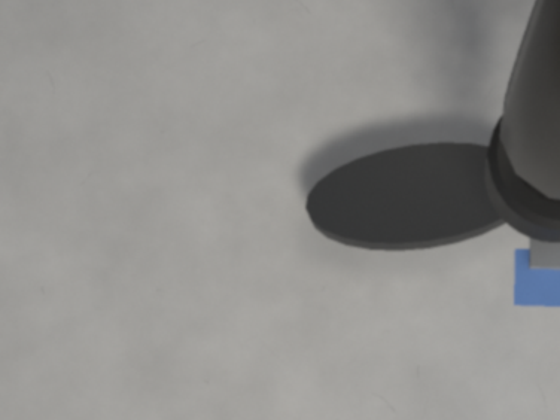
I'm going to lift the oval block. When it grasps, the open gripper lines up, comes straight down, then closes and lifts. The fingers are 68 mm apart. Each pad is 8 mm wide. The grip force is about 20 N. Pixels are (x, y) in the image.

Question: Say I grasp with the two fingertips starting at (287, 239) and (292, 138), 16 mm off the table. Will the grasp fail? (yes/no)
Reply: yes
